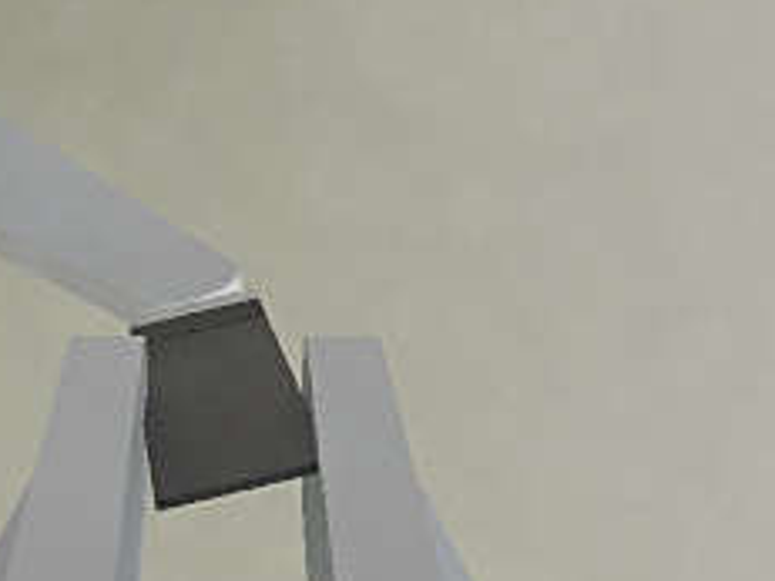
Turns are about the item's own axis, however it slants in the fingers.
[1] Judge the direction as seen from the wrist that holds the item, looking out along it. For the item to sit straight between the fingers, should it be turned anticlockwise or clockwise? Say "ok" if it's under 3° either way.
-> Clockwise

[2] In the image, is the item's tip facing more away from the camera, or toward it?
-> Away
